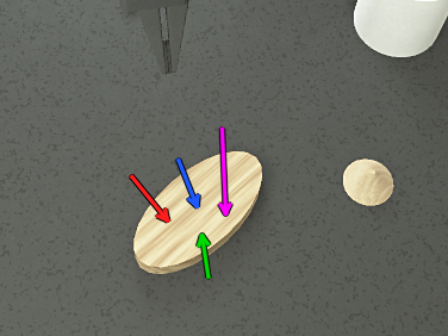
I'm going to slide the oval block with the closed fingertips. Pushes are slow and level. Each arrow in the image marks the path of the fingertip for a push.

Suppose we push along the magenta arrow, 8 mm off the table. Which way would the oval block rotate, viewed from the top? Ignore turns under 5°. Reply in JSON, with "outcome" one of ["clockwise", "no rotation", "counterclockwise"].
{"outcome": "clockwise"}

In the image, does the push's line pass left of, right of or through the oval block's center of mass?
Right of it
